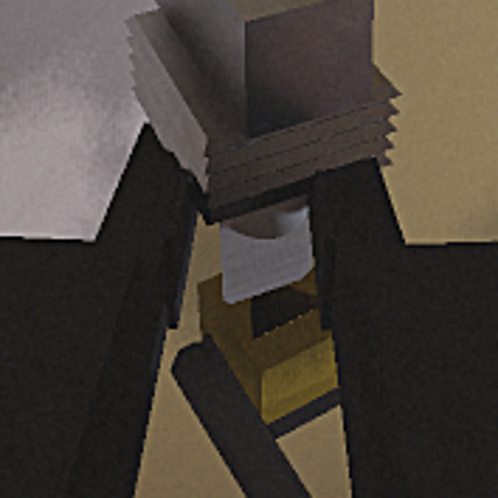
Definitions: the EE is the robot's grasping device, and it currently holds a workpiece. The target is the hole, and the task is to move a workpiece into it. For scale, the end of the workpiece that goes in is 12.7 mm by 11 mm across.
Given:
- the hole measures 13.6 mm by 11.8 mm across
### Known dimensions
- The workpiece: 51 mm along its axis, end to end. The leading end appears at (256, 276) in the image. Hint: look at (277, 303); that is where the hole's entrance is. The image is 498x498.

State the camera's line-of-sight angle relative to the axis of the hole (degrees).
37.2°

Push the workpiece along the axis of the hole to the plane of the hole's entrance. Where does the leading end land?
(256, 357)

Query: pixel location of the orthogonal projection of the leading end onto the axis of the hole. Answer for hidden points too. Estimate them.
(279, 218)

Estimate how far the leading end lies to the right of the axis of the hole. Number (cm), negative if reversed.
-0.30

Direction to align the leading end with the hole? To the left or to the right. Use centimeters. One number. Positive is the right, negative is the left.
0.30

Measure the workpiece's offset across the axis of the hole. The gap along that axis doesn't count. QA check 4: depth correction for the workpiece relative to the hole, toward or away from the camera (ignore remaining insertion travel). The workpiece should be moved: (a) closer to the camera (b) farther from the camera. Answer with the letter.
b

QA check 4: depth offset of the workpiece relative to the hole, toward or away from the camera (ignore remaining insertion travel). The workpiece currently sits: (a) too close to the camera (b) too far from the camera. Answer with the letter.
a

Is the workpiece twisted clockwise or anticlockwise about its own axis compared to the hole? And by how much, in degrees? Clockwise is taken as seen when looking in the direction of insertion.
clockwise, 7.3°

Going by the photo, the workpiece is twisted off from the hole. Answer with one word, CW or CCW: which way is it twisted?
CW

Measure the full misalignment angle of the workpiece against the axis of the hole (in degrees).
0.4°
